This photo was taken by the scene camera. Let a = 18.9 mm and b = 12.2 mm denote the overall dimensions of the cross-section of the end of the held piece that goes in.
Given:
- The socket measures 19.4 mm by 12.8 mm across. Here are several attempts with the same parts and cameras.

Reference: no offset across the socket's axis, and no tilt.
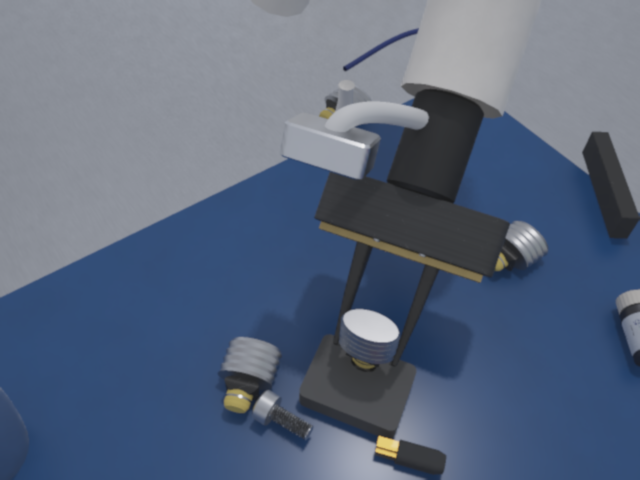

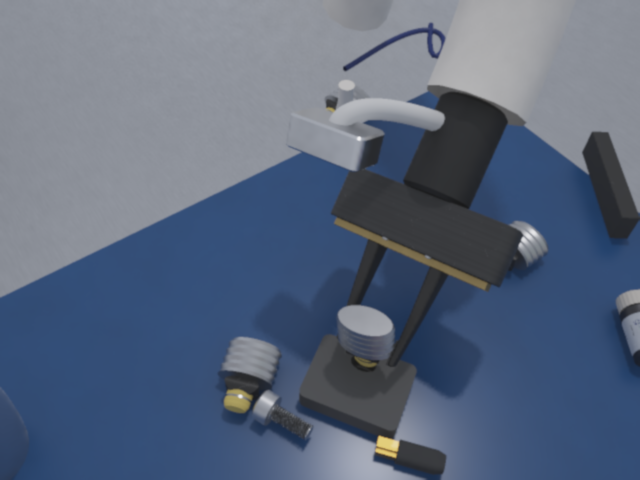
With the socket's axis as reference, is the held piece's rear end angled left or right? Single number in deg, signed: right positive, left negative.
-7

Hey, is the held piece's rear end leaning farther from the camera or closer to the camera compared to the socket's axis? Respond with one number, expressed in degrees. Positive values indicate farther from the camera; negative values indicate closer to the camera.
2

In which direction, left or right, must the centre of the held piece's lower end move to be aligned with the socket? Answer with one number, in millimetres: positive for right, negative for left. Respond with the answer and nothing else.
-1.8

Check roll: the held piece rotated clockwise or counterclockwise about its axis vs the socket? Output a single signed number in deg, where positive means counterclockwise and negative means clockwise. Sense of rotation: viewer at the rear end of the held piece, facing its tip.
-2
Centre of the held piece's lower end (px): (366, 360)

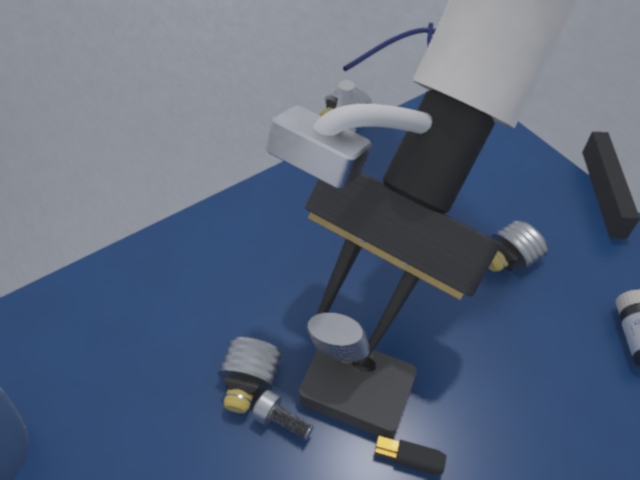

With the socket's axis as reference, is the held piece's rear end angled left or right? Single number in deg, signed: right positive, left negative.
-11

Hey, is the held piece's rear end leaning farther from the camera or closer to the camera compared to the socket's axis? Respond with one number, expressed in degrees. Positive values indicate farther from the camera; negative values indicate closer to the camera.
-9

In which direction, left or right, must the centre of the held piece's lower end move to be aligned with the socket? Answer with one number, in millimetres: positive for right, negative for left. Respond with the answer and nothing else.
13.7

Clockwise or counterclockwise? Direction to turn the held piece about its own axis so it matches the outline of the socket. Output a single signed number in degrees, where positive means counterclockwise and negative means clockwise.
-3
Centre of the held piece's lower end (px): (346, 356)

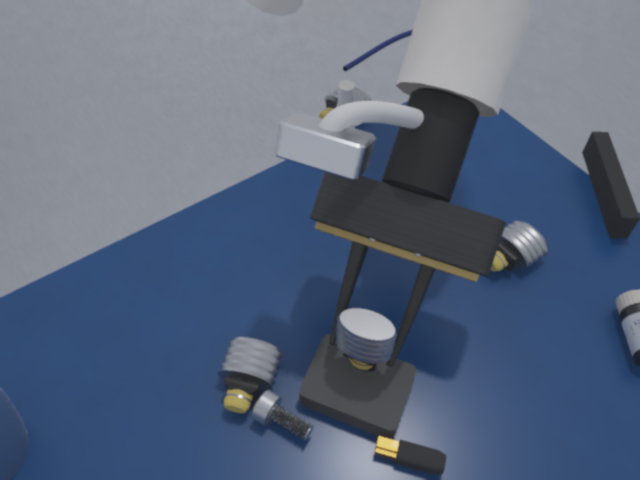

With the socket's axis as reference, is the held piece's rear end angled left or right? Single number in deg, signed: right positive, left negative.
-1

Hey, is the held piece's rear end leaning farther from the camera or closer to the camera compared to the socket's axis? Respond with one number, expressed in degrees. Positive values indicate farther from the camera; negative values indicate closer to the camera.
2

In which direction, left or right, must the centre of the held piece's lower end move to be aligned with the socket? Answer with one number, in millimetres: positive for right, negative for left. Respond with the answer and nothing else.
1.7

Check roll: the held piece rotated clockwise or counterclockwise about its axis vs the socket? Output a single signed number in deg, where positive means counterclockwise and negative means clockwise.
0
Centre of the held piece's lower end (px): (361, 363)

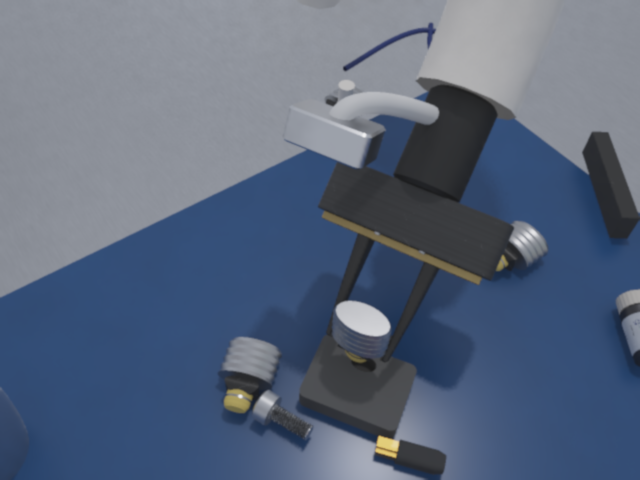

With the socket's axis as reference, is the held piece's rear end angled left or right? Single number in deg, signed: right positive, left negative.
0

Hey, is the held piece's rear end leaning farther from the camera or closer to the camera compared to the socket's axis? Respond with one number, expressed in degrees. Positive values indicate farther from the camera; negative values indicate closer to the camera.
0

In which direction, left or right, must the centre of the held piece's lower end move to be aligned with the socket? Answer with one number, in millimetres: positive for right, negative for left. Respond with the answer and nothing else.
6.2

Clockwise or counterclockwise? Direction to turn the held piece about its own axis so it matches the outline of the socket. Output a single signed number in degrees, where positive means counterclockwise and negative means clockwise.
6
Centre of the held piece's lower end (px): (356, 355)

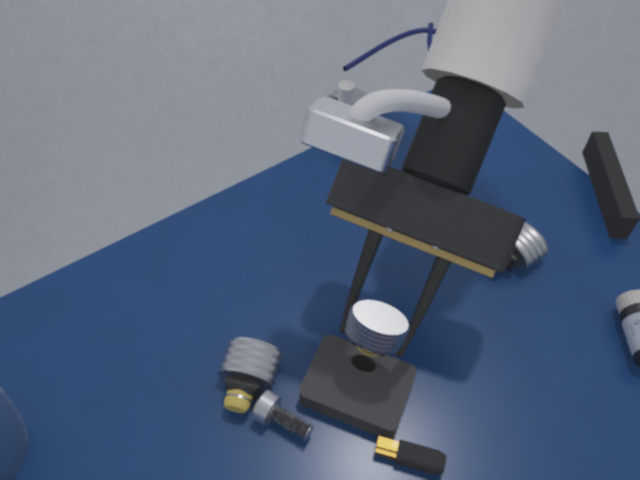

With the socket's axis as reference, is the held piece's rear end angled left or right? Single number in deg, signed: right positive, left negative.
5

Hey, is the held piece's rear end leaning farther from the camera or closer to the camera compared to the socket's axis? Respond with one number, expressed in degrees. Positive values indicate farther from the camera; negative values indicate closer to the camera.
-3

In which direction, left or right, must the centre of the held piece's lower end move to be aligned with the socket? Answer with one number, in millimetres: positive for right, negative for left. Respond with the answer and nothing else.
-1.2

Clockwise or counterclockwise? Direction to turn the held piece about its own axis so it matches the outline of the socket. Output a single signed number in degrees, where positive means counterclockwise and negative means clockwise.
-1
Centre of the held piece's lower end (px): (367, 349)

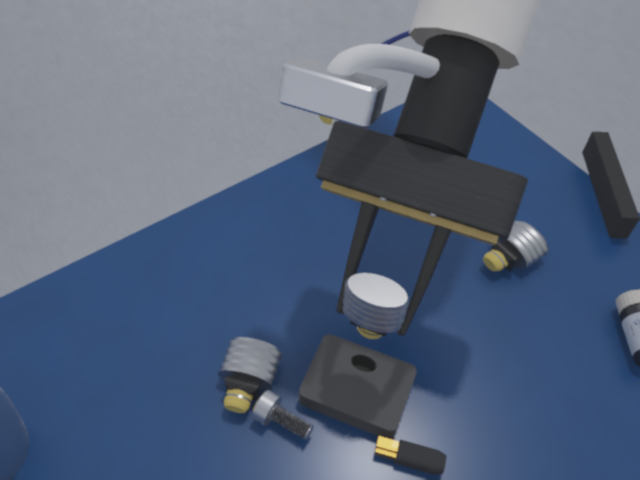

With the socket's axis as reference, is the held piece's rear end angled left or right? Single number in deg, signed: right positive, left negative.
0

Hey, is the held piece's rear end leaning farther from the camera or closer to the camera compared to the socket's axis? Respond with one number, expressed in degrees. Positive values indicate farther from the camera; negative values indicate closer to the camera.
0

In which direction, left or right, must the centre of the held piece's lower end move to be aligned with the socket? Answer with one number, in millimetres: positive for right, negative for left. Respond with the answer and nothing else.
0.0

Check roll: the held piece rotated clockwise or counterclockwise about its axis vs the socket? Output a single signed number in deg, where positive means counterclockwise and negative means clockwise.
0
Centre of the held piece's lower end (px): (369, 332)

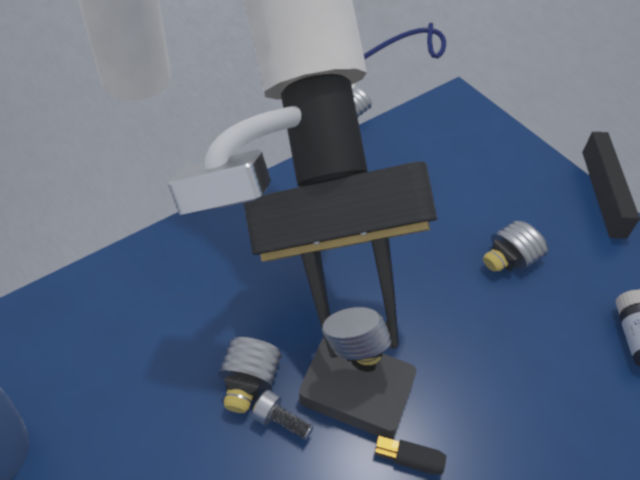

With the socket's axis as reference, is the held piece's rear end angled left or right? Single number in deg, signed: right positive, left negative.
-19

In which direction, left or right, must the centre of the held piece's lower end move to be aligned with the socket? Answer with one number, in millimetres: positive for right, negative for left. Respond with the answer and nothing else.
-3.9

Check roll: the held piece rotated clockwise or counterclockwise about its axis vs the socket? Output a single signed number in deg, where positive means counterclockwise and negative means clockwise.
22
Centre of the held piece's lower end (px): (370, 358)
